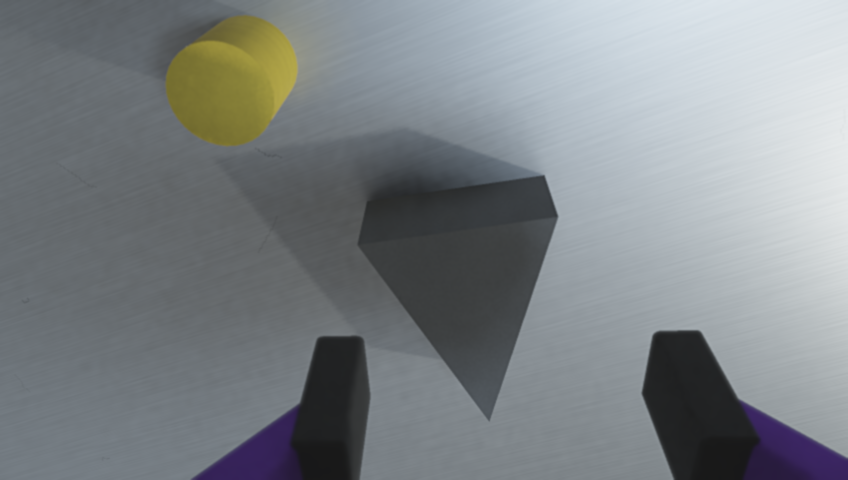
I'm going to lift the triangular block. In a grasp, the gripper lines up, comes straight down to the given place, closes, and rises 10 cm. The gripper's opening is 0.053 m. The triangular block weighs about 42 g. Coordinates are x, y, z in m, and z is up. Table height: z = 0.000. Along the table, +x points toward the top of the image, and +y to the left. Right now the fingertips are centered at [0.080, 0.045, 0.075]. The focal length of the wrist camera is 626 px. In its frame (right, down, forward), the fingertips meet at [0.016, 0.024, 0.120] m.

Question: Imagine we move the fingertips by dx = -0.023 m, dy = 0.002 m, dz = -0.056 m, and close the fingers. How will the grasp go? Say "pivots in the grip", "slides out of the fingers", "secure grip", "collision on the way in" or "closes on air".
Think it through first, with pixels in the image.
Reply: Open fingertips: [384, 295] and [569, 291]
Their height above the table: 0.020 m
Way in: clear.
The fingers overlap it by 0.005 m from their tips.
Width at the pads: 0.039 m
Once gripped, the pads press on it about 20° from head-on.
Weight: about 42 g
Center of mass: [467, 278], 0.001 m horizontally from the middle of where it's gripped
The pads can hold that.
Answer: secure grip
